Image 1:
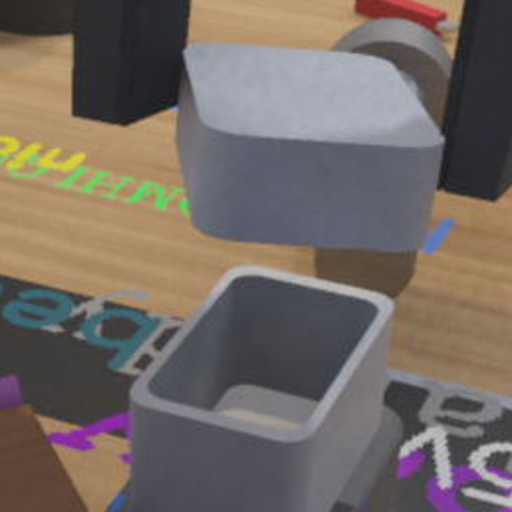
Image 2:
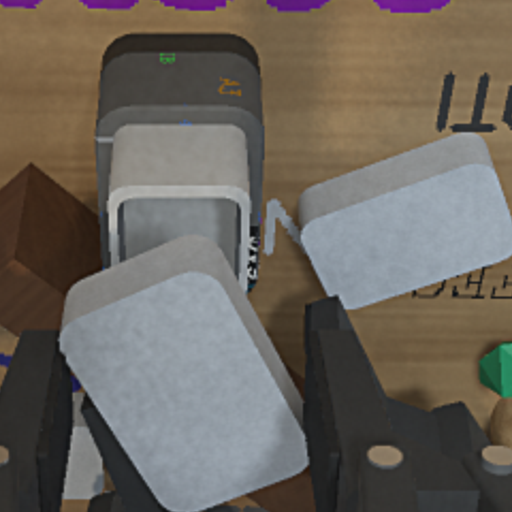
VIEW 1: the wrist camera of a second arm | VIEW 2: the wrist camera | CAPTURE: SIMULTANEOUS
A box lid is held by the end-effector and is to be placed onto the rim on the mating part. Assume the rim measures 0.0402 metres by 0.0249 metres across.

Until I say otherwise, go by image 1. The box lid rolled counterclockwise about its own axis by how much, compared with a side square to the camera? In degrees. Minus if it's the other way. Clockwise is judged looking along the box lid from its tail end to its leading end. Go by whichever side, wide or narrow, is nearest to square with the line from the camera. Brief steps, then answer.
Across its leading end, its midline runs from (182, 181) to (401, 196)
Square to the camera, that would run from (182, 175) to (402, 201)
So it's rolled about 9° counterclockwise
Final answer: 9
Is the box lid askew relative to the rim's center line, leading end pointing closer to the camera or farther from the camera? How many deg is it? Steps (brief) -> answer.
Leading end at (292, 188)
10 mm back along its center line: (302, 108)
If it were straight, that would be at (297, 112)
The difference has a component of 5.2 px farther from the camera
At about 3.39 px/mm, that's 5.2 / 3.39 = 1.5 mm
Its tail end leans asin(1.5 / 10) = 9° that way, so its leading end points closer to the camera
Final answer: 9° closer
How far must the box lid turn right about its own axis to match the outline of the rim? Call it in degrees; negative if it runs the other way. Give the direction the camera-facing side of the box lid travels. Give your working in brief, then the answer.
Across its leading end, its midline runs from (182, 181) to (401, 196)
Matched to the rim, that would run from (190, 167) to (398, 211)
So it's rolled about 26° right
Final answer: -26
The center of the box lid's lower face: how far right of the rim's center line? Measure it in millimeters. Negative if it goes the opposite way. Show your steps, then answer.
Leading end at (292, 188), rim at (267, 346)
Gap along the axis ≈ 22.9 mm
Pushed straight on, it lands at (281, 346)
Its miss has a component of 14.0 px right
Scale that way ≈ 7.47 px/mm
Offset = 14.0 / 7.47 = 1.9 mm
Final answer: 1.9
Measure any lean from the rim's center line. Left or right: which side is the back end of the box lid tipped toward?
Right
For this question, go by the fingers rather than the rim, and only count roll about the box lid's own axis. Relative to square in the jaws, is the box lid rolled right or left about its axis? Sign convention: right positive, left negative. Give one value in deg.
26
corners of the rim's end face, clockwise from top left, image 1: (236, 261), (400, 298), (304, 447), (120, 400)
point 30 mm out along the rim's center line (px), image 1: (280, 135)
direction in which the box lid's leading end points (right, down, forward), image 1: [-0.09, 0.86, 0.51]
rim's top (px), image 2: (179, 276)
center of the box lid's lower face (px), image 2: (188, 358)
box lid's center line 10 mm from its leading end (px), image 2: (189, 392)
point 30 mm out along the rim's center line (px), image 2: (178, 391)
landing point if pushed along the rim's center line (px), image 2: (188, 272)
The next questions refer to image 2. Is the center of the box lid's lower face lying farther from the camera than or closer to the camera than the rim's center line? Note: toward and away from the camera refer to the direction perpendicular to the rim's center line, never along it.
closer
